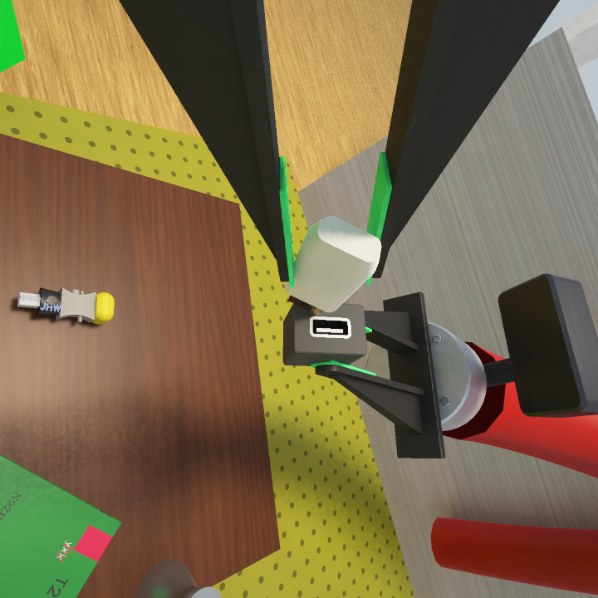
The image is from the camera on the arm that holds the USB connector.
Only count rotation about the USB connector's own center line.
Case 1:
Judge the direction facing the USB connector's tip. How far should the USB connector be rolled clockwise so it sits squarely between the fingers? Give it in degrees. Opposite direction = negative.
25
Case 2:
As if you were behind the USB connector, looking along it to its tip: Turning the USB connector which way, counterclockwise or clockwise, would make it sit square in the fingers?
Counterclockwise
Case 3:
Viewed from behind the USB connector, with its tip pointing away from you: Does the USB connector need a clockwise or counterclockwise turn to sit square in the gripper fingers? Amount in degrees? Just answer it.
25 degrees counterclockwise
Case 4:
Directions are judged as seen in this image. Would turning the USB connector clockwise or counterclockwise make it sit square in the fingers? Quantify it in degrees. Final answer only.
25 degrees counterclockwise
